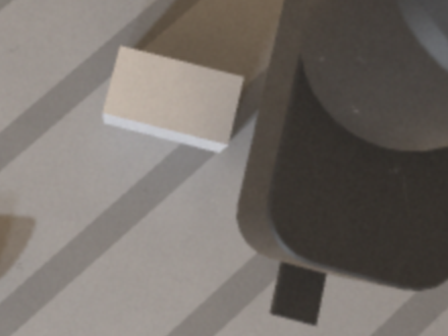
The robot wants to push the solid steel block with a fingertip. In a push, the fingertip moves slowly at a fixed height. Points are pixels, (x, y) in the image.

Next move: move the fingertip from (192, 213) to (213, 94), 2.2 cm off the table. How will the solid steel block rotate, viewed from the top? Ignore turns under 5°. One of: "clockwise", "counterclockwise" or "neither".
counterclockwise
